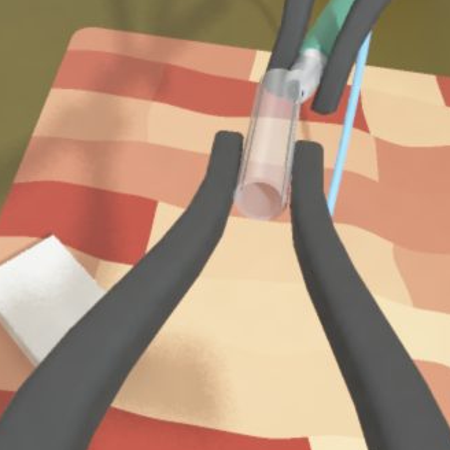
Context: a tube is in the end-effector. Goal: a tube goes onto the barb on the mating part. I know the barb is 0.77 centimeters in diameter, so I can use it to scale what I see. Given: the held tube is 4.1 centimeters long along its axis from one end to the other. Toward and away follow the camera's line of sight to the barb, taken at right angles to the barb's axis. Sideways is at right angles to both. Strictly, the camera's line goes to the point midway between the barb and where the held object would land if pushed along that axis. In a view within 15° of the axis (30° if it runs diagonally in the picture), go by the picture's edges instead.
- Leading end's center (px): (280, 87)
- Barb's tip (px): (295, 91)
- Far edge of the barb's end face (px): (289, 101)
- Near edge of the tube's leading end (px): (290, 70)
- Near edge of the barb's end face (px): (301, 82)
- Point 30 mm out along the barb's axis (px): (257, 156)
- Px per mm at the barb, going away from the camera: 3.8
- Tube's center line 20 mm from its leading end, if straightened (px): (254, 127)
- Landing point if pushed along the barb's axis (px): (281, 85)
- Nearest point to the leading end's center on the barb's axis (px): (294, 93)
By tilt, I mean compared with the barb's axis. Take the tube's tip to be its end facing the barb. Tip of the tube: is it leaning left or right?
Left.
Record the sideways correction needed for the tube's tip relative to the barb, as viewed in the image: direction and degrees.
Right, 12°
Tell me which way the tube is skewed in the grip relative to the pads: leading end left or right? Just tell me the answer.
Right
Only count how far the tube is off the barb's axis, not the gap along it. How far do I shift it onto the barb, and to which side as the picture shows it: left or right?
4 mm to the right
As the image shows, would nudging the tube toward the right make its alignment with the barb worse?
No
